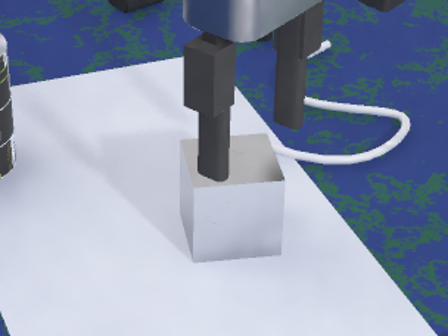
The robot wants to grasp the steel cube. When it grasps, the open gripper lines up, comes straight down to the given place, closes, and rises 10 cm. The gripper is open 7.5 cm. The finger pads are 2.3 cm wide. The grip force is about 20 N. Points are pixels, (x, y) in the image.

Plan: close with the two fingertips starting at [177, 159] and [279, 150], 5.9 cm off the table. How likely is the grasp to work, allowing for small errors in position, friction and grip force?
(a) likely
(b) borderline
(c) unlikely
b
